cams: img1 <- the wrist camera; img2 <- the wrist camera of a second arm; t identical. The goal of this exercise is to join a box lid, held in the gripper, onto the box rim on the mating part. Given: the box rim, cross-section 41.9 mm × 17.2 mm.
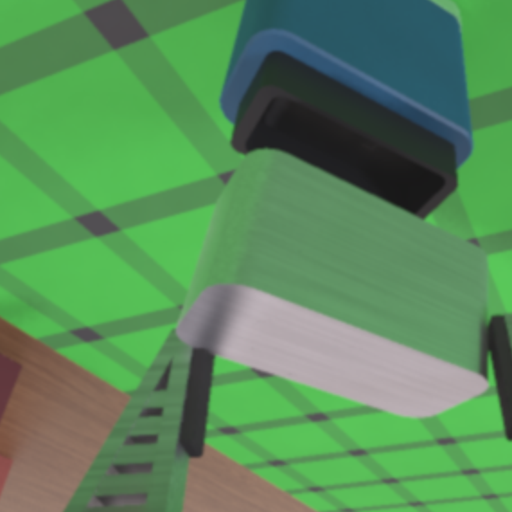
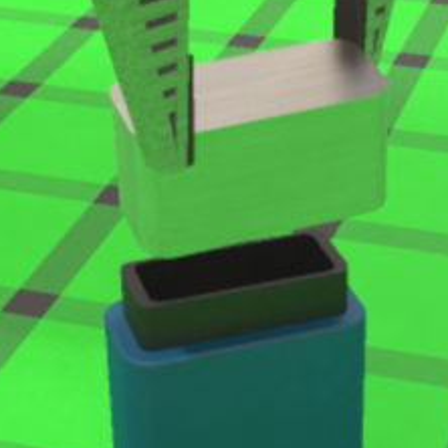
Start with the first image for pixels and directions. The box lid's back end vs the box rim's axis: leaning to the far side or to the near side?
Far side
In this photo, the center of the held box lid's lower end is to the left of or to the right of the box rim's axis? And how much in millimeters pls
Right, 2.0 mm
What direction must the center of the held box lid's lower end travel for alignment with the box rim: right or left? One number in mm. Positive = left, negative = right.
2.0
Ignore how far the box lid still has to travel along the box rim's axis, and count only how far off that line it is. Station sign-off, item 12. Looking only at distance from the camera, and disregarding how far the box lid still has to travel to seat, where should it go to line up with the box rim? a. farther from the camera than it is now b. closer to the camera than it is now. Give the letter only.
b
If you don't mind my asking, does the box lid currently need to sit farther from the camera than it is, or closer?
closer
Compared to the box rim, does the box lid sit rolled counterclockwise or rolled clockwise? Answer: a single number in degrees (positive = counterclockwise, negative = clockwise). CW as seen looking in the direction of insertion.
1
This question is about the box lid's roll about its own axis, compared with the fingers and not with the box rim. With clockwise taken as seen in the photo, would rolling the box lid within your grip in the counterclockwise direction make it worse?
No
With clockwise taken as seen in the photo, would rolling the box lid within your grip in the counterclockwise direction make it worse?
No
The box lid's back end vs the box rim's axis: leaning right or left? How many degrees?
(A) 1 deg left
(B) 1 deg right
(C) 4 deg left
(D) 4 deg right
C
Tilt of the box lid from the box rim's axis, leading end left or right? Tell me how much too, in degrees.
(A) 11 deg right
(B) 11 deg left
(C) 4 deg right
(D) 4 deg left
C
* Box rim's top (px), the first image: [348, 165]
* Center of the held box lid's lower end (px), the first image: [355, 236]
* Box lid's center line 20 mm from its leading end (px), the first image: [340, 333]
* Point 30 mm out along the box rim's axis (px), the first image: [339, 296]
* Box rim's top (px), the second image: [234, 266]
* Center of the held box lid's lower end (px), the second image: [253, 202]
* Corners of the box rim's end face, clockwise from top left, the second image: [117, 263], [321, 227], [352, 269], [139, 309]
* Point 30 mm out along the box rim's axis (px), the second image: [231, 126]
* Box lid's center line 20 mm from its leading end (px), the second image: [250, 110]
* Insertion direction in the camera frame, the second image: [0.01, 0.88, 0.47]
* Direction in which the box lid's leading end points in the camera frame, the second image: [0.02, 0.84, 0.54]
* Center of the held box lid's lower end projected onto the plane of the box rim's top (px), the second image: [254, 268]
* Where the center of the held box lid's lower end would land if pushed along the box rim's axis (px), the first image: [358, 178]
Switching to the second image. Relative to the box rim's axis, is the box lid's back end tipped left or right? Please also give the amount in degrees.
Left, 1 deg
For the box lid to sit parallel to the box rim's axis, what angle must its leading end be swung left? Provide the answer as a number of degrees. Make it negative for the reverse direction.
1
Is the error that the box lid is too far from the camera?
No
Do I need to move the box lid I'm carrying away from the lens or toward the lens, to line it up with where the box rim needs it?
I need to move it away from the lens.
